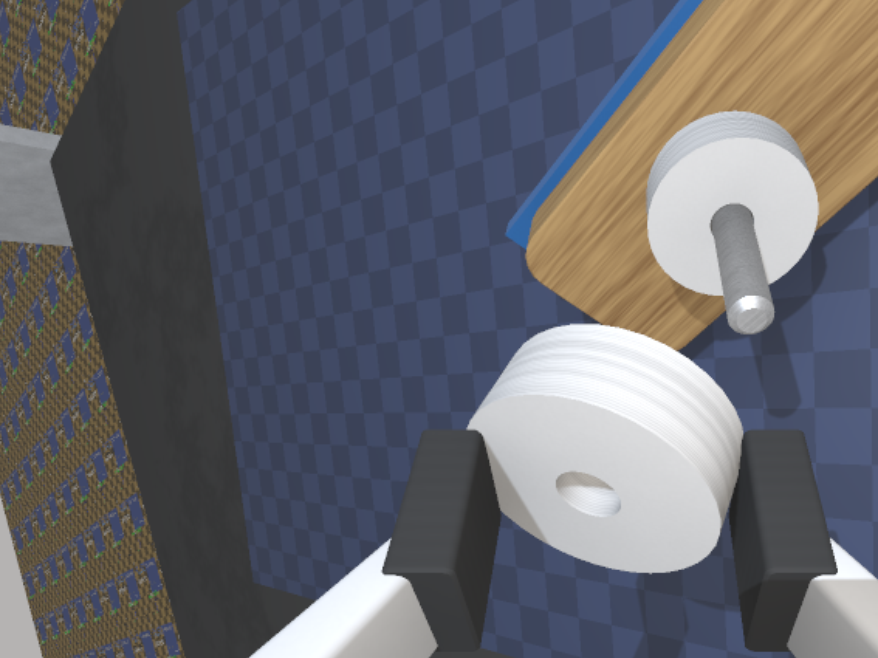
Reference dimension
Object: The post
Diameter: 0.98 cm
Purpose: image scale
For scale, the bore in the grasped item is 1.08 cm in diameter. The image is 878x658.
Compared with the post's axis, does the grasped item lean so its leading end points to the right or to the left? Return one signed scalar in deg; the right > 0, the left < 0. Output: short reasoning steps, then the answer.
Leading end at (622, 423)
10 mm back along its center line: (601, 468)
If it were straight, that would be at (622, 468)
The difference has a component of 21.1 px to the left
At about 6.27 px/mm, that's 21.1 / 6.27 = 3.4 mm
Its rear end leans asin(3.4 / 10) = 20° that way, so its leading end points to the right
Answer: 20
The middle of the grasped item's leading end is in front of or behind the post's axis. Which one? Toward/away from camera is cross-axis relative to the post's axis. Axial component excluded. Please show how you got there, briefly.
Leading end at (622, 423), post at (752, 320)
Gap along the axis ≈ 34.3 mm
Pushed straight on, it lands at (623, 304)
Its miss has a component of 32.0 px toward the viewer
Scale that way ≈ 4.04 px/mm
Offset = 32.0 / 4.04 = 7.9 mm
Answer: in front
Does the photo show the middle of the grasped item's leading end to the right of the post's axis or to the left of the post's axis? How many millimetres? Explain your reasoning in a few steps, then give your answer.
Leading end at (622, 423), post at (752, 320)
Gap along the axis ≈ 34.3 mm
Pushed straight on, it lands at (623, 304)
Its miss has a component of 126.2 px to the left
Scale that way ≈ 4.92 px/mm
Offset = 126.2 / 4.92 = 25.7 mm
Answer: 25.7 mm left
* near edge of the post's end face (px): (751, 308)
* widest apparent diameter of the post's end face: 31 px
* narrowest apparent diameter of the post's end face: 24 px
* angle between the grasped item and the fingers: 20 degrees
